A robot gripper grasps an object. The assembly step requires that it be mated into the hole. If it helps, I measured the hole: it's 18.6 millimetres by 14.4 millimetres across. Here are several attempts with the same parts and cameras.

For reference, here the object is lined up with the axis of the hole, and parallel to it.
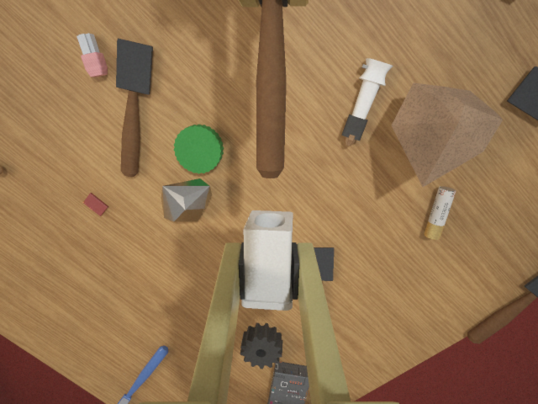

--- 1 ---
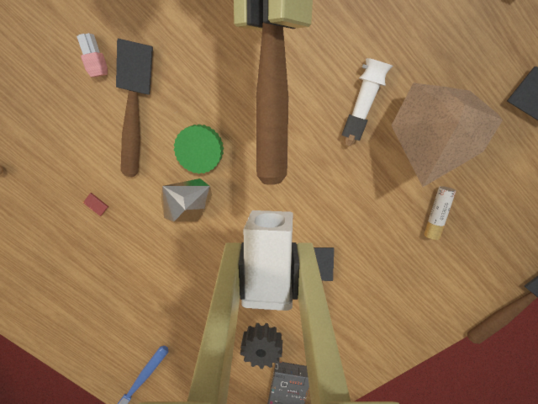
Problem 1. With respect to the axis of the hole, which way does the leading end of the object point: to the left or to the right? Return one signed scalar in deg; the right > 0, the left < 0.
0
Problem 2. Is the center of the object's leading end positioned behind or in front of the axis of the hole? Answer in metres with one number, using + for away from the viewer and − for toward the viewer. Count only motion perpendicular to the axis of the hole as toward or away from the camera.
0.0102
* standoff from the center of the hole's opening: 0.0154 m

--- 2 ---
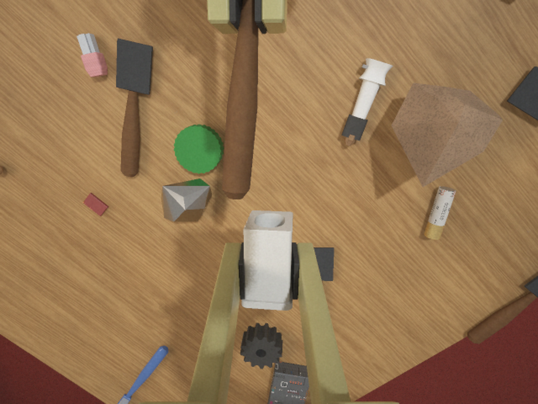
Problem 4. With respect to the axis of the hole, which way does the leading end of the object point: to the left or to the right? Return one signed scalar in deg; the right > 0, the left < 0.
-6
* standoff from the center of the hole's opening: 0.0117 m

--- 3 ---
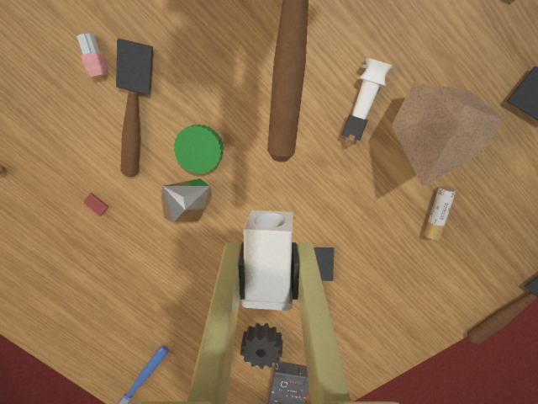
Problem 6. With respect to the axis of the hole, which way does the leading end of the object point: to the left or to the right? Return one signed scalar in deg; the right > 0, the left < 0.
-4
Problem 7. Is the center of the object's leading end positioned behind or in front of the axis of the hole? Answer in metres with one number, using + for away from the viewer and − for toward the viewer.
0.0026
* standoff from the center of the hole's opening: 0.0294 m

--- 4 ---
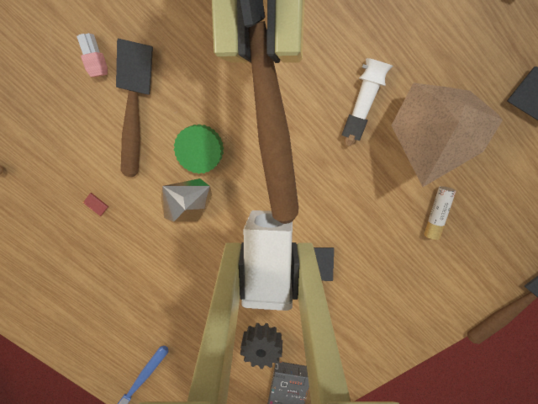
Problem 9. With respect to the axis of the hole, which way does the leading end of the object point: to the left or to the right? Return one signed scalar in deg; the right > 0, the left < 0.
9
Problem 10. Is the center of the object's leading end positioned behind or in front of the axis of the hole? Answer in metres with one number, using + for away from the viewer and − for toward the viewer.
-0.0003
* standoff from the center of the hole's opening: 0.0016 m

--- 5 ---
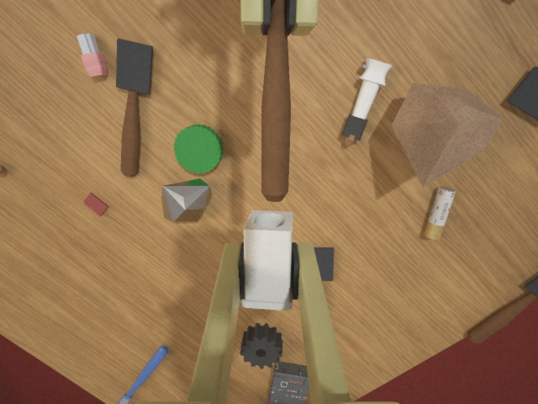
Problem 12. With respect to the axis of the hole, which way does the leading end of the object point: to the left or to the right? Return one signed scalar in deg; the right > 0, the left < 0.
0
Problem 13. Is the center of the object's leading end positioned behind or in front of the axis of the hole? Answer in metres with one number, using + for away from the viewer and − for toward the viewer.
-0.0002
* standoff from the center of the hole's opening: 0.0107 m

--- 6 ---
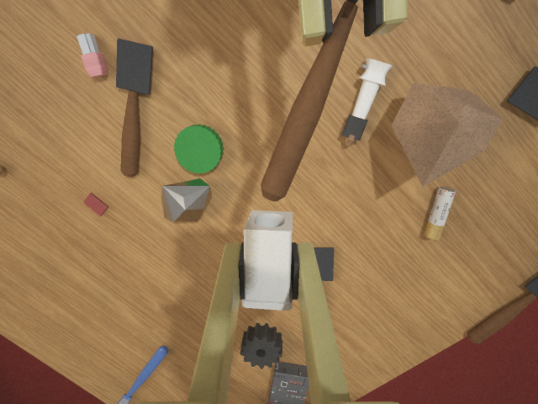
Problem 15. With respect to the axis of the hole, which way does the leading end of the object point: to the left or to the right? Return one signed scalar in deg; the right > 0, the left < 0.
-21
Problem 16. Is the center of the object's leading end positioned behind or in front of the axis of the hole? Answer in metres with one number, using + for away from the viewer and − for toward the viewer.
-0.0032
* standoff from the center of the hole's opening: 0.0125 m

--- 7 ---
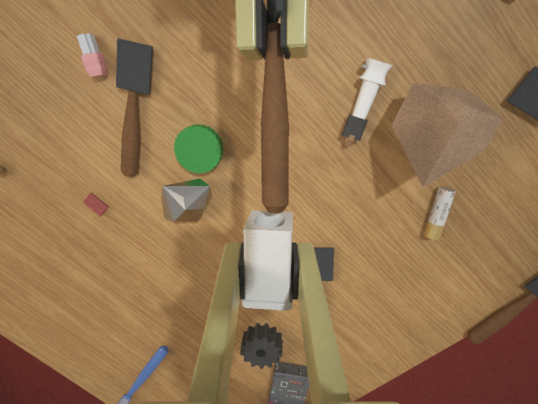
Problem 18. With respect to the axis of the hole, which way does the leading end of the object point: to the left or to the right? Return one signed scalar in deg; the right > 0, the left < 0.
1
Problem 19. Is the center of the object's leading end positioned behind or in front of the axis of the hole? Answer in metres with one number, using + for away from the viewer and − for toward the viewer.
0.0019
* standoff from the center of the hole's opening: 0.0039 m
